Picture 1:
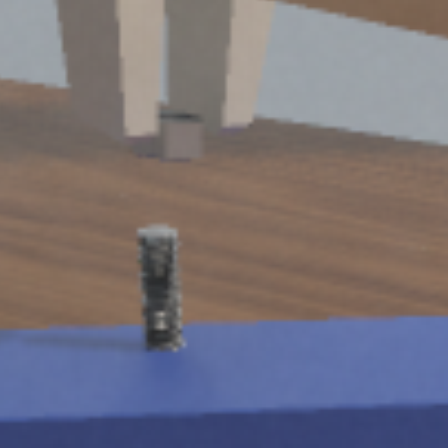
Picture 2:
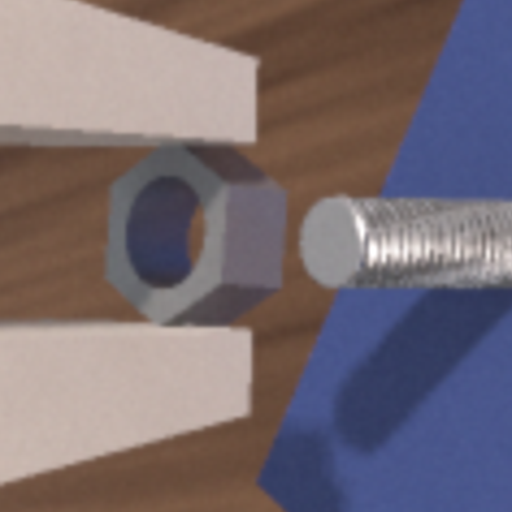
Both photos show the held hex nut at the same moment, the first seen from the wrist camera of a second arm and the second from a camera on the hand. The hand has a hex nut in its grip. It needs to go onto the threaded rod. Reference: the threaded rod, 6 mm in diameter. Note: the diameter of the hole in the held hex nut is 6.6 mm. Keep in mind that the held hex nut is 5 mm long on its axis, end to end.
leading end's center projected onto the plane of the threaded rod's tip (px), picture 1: (170, 234)
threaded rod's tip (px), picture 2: (330, 242)
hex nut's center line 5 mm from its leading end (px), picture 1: (167, 117)
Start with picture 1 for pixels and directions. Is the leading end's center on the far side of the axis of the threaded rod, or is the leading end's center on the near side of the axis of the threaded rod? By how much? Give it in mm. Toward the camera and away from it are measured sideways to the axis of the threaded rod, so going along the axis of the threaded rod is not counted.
near side, 3.0 mm
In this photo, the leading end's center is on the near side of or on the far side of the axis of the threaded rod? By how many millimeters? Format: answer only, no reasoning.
near side, 3.0 mm
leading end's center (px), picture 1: (166, 153)
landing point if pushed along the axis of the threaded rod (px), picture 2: (370, 241)
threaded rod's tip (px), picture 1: (157, 230)
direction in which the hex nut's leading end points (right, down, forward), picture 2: [0.77, 0.07, 0.63]
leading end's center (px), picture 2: (227, 238)
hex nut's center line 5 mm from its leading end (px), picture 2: (166, 232)
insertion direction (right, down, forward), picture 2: [0.81, 0.01, 0.58]
